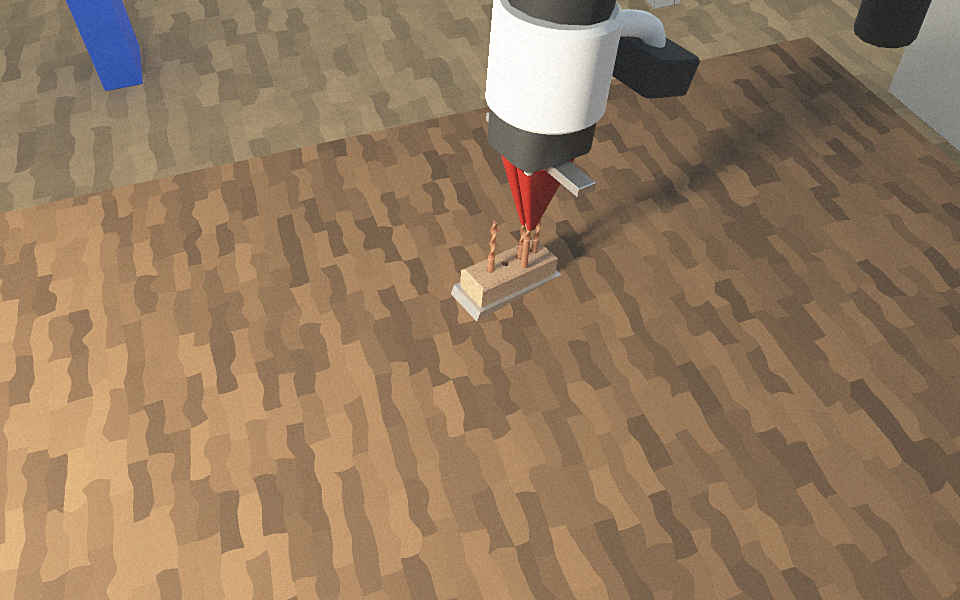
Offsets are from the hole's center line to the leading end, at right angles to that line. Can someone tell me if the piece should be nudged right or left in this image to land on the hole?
It should be nudged left.
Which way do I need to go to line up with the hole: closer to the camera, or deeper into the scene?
Deeper into the scene.
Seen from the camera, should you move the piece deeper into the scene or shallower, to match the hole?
Deeper
